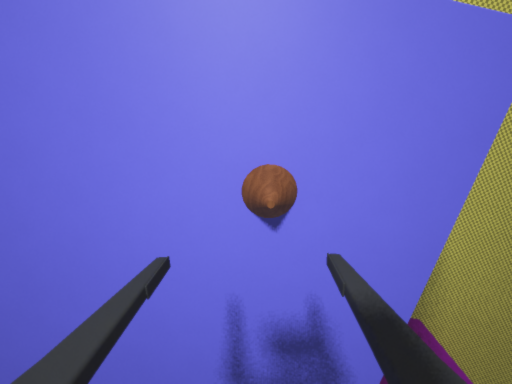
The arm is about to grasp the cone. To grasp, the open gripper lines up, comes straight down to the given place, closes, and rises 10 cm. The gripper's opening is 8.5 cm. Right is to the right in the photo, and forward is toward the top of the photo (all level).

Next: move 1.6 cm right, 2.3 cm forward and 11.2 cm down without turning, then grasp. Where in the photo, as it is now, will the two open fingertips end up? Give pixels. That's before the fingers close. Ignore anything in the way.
[227, 179] and [313, 176]

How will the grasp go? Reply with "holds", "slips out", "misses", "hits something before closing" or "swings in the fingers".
misses
